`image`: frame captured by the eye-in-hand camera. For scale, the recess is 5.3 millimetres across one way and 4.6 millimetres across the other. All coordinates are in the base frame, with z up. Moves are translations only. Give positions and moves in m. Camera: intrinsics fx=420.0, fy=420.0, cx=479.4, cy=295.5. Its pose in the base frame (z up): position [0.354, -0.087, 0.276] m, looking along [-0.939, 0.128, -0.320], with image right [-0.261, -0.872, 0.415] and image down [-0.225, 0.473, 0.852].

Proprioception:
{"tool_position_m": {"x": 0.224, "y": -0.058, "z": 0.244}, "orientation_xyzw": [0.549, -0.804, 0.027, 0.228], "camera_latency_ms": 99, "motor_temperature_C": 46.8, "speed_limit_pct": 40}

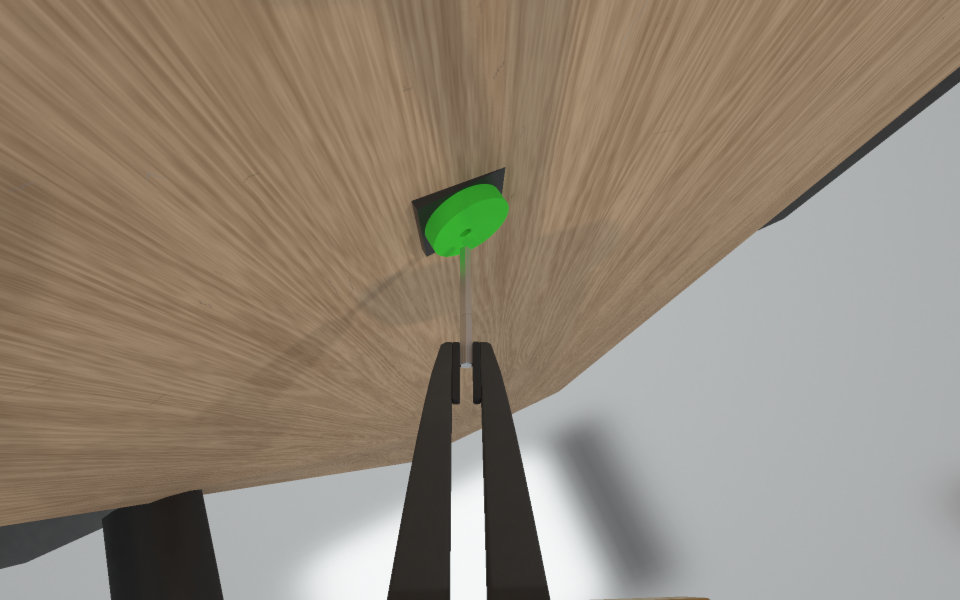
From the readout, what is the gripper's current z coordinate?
0.244

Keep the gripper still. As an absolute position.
{"x": 0.224, "y": -0.058, "z": 0.244}
